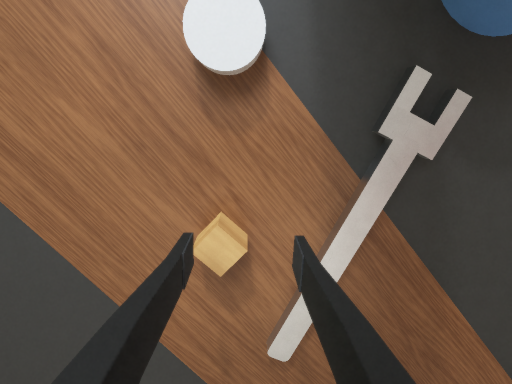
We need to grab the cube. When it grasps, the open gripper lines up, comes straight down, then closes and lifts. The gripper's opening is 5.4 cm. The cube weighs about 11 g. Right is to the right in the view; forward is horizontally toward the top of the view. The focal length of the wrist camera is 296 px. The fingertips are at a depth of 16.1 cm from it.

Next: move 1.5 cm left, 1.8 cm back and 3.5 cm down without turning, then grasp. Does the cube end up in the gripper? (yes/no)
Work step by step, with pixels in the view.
Open fingertips: (182, 249) and (262, 251)
Their height above the table: 2.0 cm
Way in: clear.
The fingers overlap it by 0.6 cm from their tips.
Width at the pads: 3.6 cm
Once gripped, the pads press on it head-on.
Weight: about 11 g
Center of mass: (220, 243), 0.2 cm horizontally from the middle of where it's gripped
The pads can hold that.
Answer: yes

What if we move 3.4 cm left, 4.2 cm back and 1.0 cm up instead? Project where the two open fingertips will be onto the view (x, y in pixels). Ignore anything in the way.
(131, 328) and (231, 330)

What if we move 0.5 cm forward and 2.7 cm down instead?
(201, 222) and (287, 224)
